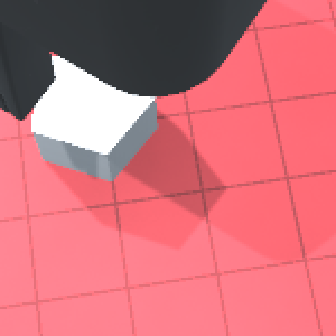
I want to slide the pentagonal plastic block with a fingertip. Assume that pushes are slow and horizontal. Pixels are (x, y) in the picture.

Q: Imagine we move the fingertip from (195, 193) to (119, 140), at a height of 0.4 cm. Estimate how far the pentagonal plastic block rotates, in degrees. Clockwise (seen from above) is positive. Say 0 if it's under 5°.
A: 0
